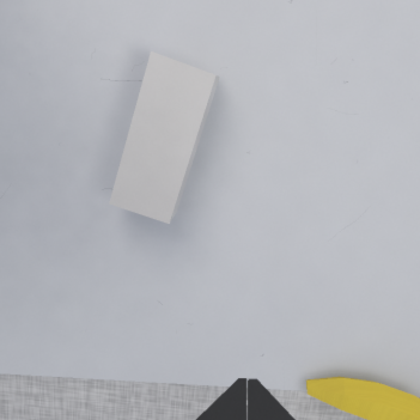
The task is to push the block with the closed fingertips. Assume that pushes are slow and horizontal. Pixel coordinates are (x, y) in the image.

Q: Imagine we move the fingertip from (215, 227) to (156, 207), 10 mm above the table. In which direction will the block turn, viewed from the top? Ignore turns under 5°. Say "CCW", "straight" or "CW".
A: CW
